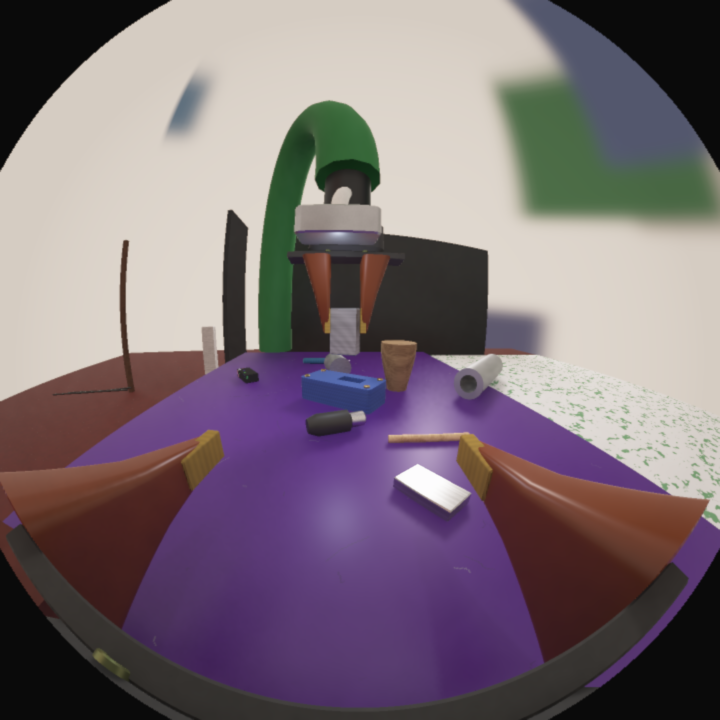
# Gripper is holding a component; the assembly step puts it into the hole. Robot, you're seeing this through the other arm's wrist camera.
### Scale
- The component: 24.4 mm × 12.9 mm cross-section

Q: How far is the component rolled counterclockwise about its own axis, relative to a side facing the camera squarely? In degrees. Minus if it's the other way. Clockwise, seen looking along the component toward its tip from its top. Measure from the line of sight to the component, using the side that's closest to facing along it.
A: -19

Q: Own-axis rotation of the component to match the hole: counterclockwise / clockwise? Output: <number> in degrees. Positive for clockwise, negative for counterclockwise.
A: 14

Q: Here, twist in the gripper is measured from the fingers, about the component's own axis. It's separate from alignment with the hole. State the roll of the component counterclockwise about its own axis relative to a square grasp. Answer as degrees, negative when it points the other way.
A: -20

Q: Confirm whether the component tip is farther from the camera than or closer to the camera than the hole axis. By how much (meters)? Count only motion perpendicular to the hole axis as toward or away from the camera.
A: Hard to tell from this view: probably between 0.006 m closer and 0.009 m farther. I'd look again from closer, or from another side.
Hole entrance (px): (351, 379)
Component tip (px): (344, 354)
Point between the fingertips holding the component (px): (345, 333)
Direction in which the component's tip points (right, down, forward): [-0.02, 0.98, 0.20]
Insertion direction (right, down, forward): [-0.02, 0.98, 0.20]
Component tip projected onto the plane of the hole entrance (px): (344, 380)
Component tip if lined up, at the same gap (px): (351, 353)
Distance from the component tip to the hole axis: 0.007 m
